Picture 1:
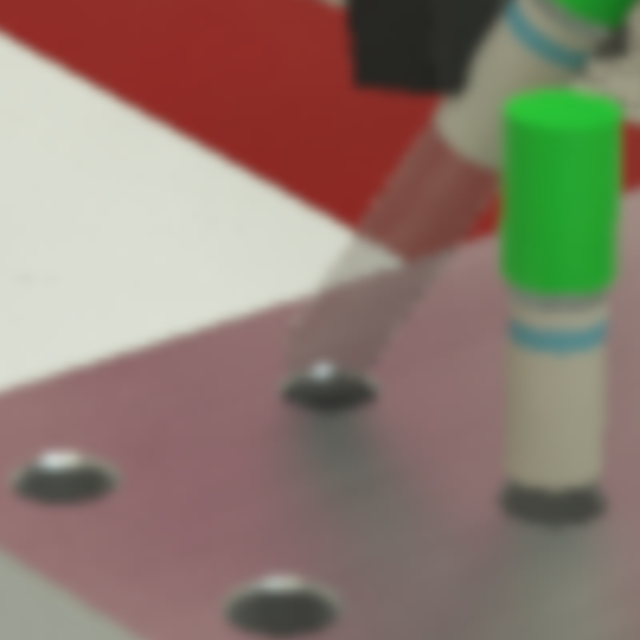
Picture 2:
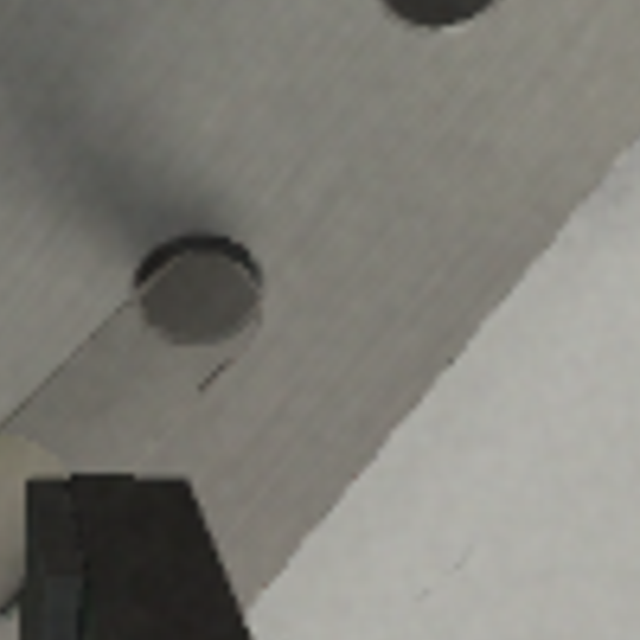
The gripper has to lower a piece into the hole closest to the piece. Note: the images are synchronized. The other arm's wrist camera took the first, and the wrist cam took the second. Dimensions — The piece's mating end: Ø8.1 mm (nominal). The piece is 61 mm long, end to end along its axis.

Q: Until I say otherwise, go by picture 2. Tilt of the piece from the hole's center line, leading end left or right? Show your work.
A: Leading end at (227, 285)
30 mm back along its center line: (21, 491)
If it were straight, that would be at (281, 552)
The difference has a component of 244.0 px left
At about 16.16 px/mm, that's 244.0 / 16.16 = 15.1 mm
Its rear end leans asin(15.1 / 30) = 30° that way, so its leading end points right
Final answer: right
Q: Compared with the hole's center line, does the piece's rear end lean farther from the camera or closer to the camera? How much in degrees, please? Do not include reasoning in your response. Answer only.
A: closer, 11°
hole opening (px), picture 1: (329, 389)
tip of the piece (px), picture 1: (306, 382)
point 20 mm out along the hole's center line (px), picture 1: (332, 179)
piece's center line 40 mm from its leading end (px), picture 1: (534, 52)
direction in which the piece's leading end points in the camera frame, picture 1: [-0.51, 0.79, 0.35]
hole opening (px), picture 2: (198, 290)
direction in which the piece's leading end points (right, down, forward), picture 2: [0.49, -0.37, 0.79]
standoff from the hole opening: 0.8 mm
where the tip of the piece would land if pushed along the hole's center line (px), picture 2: (225, 279)
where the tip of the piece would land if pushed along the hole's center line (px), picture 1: (306, 390)
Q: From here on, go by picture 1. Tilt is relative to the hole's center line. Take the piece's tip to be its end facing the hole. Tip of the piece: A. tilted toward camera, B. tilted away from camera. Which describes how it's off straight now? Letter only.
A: B
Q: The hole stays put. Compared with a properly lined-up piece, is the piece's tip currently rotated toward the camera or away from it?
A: The tip is rotated 14° away from the camera.
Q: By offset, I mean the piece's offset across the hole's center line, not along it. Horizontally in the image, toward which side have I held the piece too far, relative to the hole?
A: The left.
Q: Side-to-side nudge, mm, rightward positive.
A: 2.1 mm
